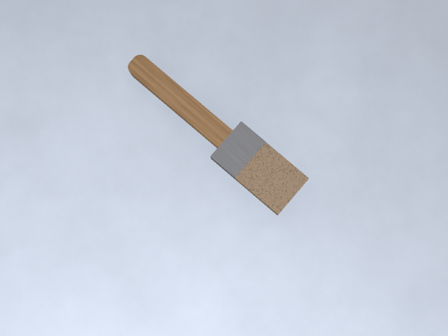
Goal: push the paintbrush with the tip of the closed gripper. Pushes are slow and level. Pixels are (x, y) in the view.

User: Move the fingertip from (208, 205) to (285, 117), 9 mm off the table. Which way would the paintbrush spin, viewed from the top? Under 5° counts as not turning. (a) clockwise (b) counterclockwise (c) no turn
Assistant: b
